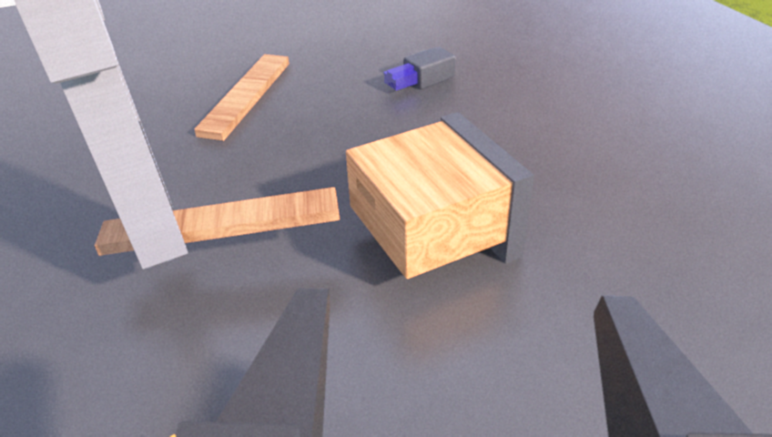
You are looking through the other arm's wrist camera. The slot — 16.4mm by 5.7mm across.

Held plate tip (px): [337, 203]
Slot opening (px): [365, 193]
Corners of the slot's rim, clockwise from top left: [356, 176], [375, 199], [375, 211], [356, 188]
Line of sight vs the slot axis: 71°
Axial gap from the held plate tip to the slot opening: 10.6 mm
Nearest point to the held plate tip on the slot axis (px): [340, 202]
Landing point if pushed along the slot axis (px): [362, 194]
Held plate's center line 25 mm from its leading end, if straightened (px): [274, 223]
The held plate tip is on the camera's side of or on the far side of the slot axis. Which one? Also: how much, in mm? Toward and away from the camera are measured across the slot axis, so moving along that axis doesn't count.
4.6 mm to the far side
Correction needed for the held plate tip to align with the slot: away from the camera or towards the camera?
Towards
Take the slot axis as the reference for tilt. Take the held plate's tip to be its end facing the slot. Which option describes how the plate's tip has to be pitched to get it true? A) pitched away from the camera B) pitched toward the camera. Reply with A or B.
A
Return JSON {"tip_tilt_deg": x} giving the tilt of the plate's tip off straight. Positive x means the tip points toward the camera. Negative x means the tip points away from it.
{"tip_tilt_deg": 16}
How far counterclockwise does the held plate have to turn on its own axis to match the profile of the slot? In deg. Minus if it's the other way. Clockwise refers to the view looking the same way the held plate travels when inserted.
-5
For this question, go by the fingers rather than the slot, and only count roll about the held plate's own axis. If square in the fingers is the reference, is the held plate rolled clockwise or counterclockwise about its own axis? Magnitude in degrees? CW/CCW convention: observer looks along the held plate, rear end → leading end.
0°
